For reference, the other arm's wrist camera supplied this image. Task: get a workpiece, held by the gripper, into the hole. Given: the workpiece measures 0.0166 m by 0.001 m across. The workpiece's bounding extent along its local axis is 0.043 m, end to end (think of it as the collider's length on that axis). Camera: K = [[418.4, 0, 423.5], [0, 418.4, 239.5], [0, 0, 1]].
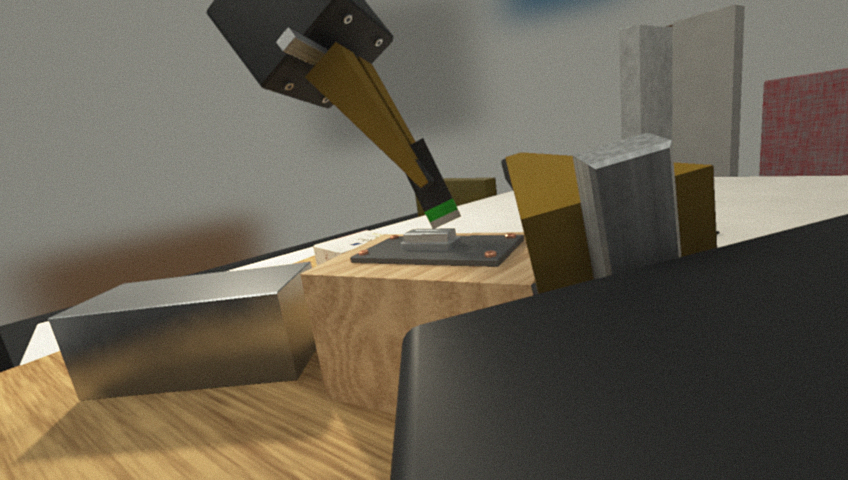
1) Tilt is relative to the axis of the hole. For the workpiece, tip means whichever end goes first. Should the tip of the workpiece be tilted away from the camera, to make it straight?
Yes
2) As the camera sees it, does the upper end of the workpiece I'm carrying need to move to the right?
Yes
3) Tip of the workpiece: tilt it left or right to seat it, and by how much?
Left by 19°
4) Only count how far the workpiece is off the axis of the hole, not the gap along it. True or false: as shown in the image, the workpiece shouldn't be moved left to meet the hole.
False
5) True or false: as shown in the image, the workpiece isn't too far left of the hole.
True
